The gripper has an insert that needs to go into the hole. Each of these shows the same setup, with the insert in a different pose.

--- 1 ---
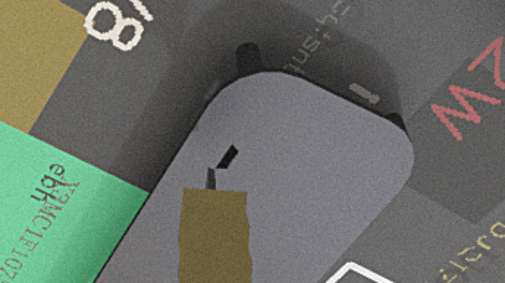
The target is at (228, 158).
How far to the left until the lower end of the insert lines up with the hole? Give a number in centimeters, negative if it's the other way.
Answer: -0.4
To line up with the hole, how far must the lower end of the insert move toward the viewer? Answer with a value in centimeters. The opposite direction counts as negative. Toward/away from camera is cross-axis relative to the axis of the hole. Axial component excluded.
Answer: -0.3
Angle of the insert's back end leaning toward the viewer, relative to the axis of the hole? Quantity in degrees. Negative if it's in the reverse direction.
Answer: 0
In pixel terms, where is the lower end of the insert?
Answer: (210, 178)
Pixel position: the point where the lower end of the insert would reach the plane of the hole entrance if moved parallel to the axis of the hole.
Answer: (207, 150)
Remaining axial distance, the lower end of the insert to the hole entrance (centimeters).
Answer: 0.9 cm

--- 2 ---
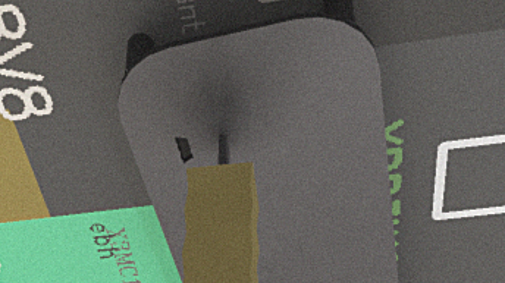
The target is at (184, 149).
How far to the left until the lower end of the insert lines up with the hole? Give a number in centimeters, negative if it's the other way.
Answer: 0.8
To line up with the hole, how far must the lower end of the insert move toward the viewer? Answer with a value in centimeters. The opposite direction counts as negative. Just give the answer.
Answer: -0.2
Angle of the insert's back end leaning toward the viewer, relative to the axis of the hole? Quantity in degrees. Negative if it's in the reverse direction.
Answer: -5
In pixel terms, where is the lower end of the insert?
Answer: (224, 143)
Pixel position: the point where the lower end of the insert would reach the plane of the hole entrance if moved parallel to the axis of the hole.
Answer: (224, 142)
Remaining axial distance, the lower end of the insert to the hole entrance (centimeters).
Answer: 0.0 cm

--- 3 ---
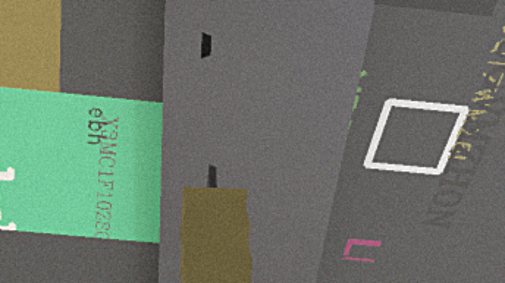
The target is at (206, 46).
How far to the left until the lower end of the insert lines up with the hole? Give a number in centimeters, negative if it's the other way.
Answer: 0.0
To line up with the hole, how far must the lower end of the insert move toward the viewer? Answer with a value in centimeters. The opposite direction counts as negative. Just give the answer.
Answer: -0.1
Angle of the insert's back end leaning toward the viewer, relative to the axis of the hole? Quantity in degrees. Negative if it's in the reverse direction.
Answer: -1
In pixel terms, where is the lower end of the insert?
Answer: (211, 175)
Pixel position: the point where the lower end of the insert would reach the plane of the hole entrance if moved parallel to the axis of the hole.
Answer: (206, 40)
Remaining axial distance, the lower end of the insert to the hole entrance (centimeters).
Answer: 5.0 cm

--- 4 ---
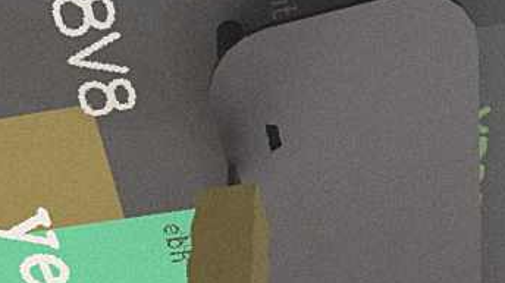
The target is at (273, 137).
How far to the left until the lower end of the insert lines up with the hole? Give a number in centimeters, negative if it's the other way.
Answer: -0.8
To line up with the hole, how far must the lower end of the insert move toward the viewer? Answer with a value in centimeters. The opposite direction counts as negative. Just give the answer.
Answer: 0.7
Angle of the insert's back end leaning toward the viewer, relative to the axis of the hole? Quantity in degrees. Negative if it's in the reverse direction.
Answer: -1
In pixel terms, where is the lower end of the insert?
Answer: (235, 173)
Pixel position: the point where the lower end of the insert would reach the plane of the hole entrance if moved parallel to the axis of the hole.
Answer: (235, 173)
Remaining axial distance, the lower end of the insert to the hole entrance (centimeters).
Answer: 0.0 cm

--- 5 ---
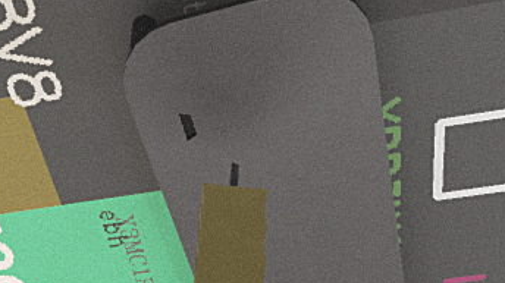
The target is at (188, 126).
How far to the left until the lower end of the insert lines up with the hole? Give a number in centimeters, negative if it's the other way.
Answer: 0.9
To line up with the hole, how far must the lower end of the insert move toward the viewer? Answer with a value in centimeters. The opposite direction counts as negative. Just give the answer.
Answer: 0.5
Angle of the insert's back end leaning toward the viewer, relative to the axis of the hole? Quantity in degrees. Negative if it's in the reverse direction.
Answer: -1
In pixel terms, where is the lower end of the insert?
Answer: (234, 173)
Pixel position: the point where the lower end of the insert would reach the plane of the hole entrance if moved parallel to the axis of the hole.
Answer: (233, 145)
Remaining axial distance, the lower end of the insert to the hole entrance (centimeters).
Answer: 0.9 cm

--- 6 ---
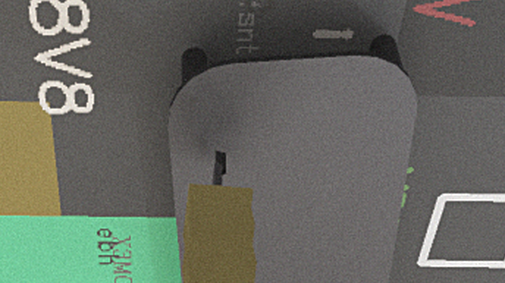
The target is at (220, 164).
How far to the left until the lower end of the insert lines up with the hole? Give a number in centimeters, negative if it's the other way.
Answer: -0.1
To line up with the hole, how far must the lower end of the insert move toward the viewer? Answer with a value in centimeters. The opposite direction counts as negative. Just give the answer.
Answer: -0.1
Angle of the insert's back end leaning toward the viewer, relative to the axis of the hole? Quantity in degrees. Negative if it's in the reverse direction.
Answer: -1
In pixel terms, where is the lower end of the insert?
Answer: (217, 172)
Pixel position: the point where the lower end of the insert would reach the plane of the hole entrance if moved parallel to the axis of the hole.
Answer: (216, 159)
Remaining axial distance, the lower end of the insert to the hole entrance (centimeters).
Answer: 0.4 cm

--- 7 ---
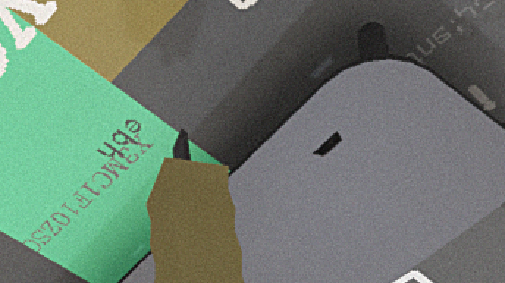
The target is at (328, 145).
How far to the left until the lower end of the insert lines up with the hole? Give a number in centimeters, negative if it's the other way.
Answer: -2.8
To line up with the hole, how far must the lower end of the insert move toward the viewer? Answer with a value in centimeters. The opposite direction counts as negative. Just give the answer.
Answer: -0.4
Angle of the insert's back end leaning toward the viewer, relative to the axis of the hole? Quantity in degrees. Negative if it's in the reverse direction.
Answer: -8
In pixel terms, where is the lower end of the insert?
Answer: (180, 138)
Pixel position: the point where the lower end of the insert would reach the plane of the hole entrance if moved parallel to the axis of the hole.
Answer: (180, 137)
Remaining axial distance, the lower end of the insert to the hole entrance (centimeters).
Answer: 0.0 cm

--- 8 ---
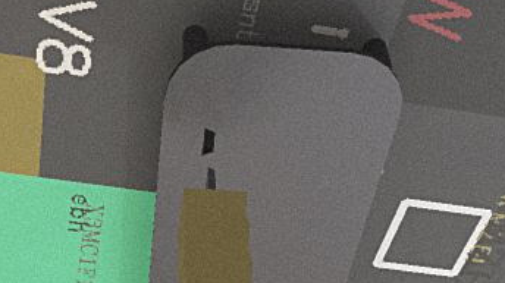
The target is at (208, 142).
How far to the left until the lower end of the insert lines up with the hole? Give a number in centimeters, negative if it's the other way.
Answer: 0.0
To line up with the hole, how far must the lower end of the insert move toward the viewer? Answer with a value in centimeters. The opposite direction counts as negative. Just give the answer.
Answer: 0.0
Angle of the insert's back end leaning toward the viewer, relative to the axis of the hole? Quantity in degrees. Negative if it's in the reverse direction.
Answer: 0
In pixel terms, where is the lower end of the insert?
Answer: (210, 178)
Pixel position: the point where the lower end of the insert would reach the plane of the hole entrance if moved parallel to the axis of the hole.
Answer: (208, 142)
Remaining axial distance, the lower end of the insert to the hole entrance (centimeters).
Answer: 1.2 cm
